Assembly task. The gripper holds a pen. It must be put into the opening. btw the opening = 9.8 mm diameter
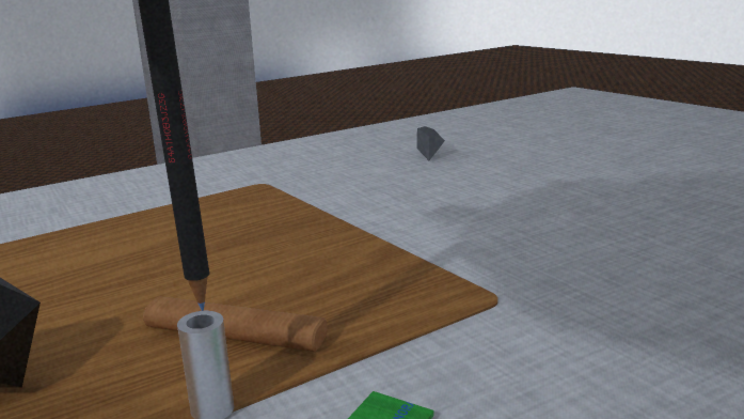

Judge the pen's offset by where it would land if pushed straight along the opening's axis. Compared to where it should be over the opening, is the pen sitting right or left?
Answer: right
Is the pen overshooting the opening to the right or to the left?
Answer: right
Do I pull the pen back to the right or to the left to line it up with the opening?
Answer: left
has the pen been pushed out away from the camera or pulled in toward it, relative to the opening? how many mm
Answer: pushed out away from the camera, 5.0 mm
